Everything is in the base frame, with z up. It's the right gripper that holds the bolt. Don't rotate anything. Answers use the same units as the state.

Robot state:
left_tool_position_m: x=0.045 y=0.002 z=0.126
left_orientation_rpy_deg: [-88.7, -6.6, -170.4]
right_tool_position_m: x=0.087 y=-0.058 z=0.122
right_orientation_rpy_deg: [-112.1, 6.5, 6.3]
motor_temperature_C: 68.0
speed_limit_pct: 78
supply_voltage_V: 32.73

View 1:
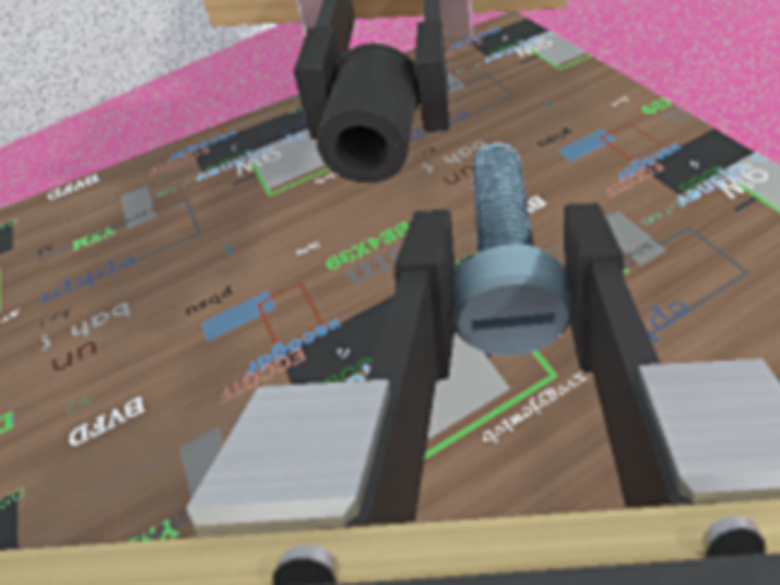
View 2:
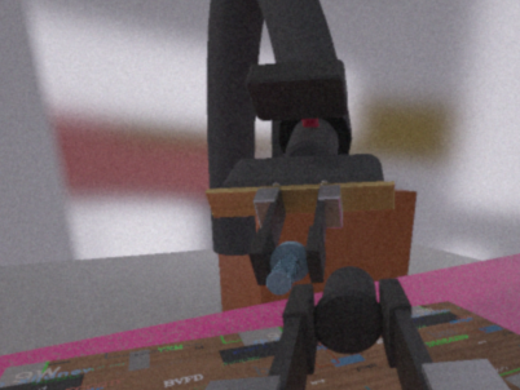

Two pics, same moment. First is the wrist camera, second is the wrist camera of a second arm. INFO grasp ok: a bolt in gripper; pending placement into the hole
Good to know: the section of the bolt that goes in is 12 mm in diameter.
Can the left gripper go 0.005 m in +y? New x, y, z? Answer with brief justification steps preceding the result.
Now at x=0.045 y=0.002 z=0.126
Move by x=0.000 y=0.005 z=0.000
x: 0.045 + 0.000 = 0.045
y: 0.002 + 0.005 = 0.007
z: 0.126 + 0.000 = 0.126
Final answer: x=0.045 y=0.007 z=0.126
